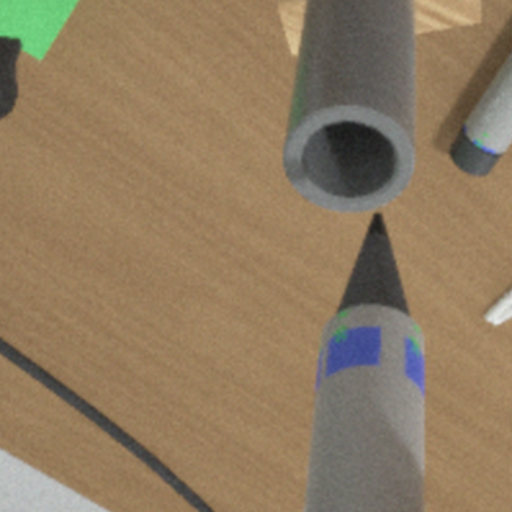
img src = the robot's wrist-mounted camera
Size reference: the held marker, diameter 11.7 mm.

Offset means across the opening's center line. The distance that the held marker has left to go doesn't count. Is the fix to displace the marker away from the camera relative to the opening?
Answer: No
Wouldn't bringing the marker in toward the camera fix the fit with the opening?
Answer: Yes
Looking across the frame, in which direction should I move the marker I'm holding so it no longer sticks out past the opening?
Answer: To the left.
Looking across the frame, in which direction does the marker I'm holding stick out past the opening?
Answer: To the right.
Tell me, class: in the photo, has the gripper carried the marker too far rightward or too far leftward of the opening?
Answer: It has carried it too far rightward.
